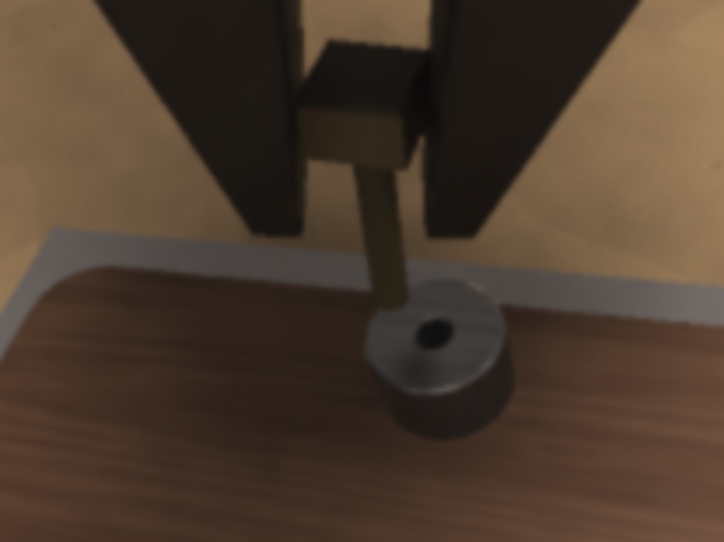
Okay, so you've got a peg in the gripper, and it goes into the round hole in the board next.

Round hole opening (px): (433, 332)
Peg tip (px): (390, 297)
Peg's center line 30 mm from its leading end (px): (363, 81)
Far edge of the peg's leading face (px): (386, 284)
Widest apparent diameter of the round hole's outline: 39 px
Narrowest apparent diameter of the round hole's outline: 30 px
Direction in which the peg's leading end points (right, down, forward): [0.08, 0.68, 0.73]
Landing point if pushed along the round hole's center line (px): (402, 333)
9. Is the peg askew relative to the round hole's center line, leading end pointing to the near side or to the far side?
Near side
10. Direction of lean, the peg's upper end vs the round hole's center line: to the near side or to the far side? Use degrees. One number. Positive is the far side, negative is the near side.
+2
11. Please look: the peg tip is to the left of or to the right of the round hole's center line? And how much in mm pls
Left, 4 mm
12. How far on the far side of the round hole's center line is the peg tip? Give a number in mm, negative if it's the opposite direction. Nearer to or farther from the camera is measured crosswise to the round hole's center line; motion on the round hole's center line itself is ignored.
+1
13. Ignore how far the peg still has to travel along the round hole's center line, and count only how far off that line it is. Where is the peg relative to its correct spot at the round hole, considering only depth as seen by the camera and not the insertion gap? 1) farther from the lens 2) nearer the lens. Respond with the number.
1
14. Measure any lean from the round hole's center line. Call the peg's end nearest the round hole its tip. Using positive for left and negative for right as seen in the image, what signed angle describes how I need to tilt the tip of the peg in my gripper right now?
-7°
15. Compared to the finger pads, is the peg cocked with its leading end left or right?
Right
